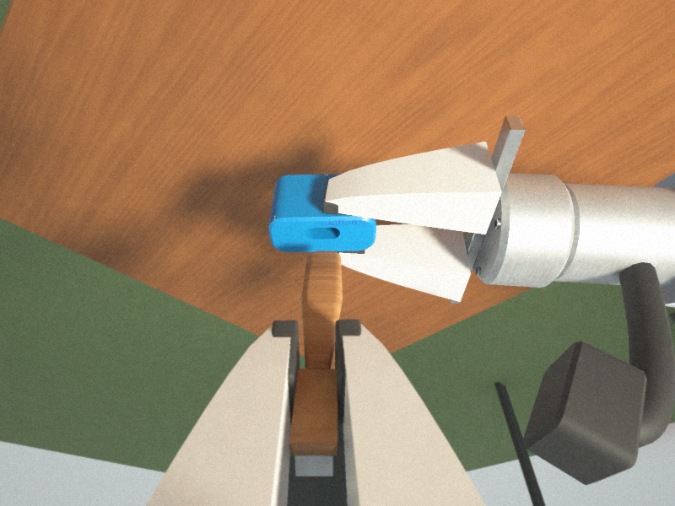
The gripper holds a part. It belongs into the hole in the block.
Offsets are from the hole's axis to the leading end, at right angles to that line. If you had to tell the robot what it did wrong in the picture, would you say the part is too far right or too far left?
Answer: I'd say it's too far right.
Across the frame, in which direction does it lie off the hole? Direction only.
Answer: right
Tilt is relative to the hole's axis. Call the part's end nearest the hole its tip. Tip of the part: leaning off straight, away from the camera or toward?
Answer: Away
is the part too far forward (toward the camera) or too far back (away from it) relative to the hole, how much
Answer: too far forward, 2.0 mm
